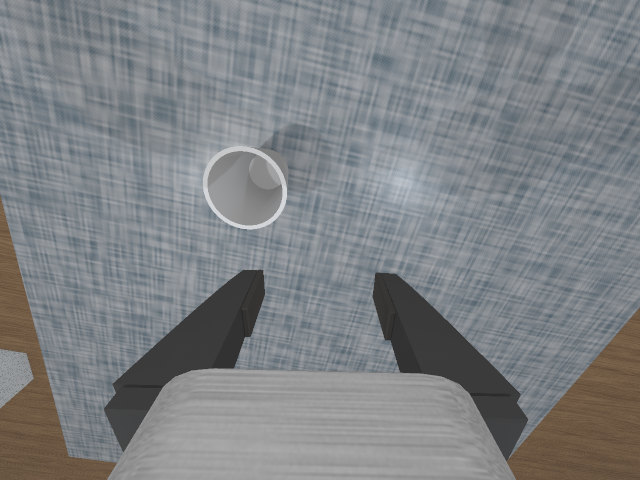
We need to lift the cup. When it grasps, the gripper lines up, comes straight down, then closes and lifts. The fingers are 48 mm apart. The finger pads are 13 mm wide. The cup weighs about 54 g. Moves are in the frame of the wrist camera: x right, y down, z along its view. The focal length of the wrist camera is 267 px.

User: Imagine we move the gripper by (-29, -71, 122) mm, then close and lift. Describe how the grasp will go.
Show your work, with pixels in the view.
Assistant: Open fingertips: (260, 181) and (314, 183)
Their height above the table: 59 mm
Way in: clear.
The fingers overlap it by 33 mm from their tips.
Width at the pads: 6 mm
Once gripped, the pads press on it about 10° from head-on.
Weight: about 54 g
Center of mass: (258, 178), 29 mm horizontally from the middle of where it's gripped
The pads can hold that.
Answer: It's held firmly, and lifts cleanly.
